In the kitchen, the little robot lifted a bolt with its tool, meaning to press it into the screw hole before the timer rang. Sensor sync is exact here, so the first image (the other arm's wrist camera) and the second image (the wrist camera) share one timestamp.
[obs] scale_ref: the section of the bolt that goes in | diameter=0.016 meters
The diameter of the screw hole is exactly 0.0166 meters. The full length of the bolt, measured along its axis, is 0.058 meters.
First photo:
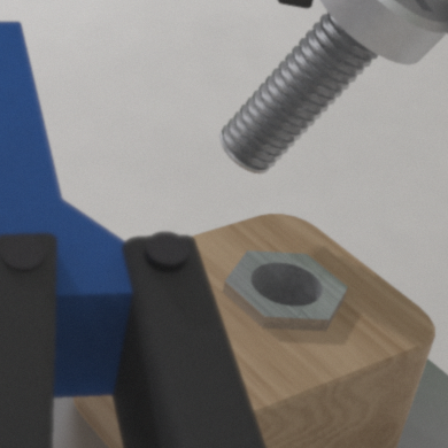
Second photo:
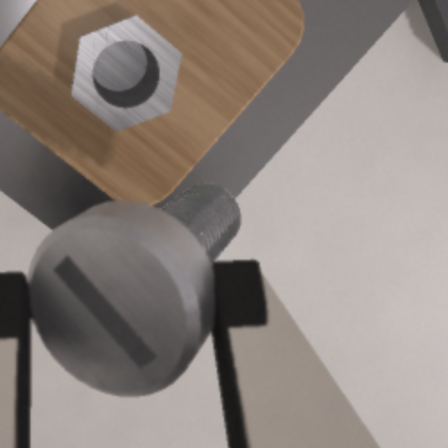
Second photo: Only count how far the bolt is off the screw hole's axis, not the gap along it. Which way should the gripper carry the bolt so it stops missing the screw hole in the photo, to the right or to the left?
It should carry it to the left.
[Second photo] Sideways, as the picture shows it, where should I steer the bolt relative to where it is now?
Further left
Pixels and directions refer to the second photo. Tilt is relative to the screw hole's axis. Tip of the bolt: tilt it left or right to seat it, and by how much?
Left by 27°
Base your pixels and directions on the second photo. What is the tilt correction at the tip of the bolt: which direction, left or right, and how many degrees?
Left, 27°
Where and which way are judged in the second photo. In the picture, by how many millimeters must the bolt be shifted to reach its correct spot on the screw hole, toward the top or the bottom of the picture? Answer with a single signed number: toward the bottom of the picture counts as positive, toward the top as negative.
-31.4 mm
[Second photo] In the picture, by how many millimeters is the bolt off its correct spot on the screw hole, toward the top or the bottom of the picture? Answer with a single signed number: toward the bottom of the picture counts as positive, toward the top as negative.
+31.4 mm
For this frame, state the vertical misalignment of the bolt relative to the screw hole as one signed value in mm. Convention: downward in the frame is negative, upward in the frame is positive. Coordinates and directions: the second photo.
-31.4 mm
